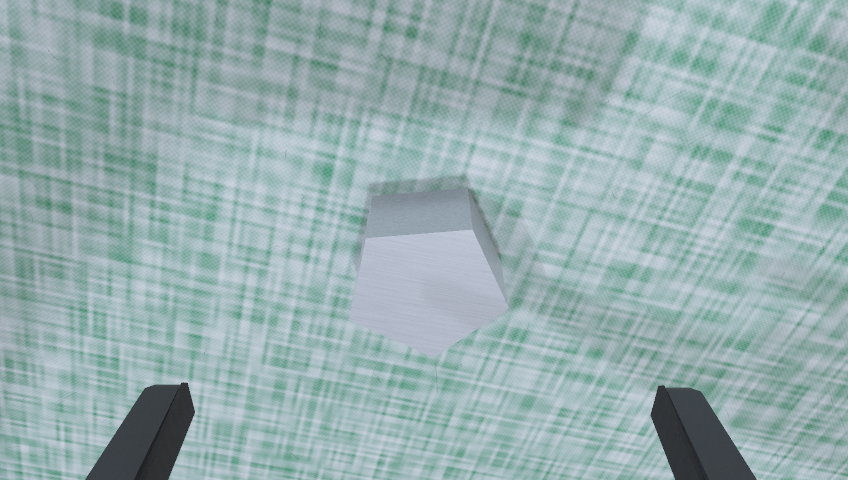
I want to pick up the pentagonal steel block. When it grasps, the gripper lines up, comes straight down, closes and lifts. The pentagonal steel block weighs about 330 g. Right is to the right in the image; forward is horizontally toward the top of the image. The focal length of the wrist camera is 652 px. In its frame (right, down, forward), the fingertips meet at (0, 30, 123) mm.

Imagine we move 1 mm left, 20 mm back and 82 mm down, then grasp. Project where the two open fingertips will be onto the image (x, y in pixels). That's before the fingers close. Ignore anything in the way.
(282, 248) and (562, 250)

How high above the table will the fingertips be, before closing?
15 mm

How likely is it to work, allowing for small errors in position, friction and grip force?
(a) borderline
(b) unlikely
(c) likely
c
